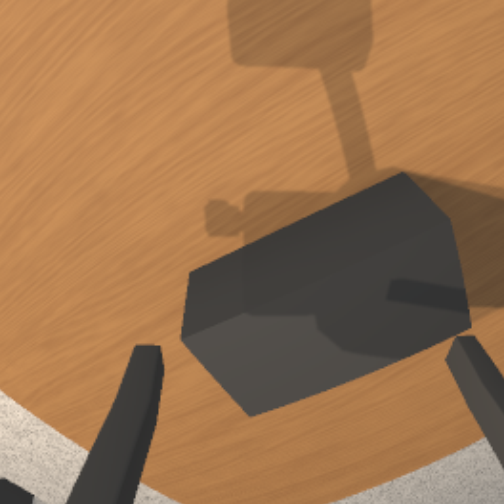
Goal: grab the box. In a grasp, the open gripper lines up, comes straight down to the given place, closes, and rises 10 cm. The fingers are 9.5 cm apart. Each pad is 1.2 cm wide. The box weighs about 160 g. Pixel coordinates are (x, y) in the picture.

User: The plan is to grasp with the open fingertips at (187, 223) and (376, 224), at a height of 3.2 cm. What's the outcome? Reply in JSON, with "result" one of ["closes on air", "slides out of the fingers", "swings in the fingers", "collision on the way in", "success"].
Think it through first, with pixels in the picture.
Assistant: Way in: a finger hits the box at (413, 242).
Answer: {"result": "collision on the way in"}
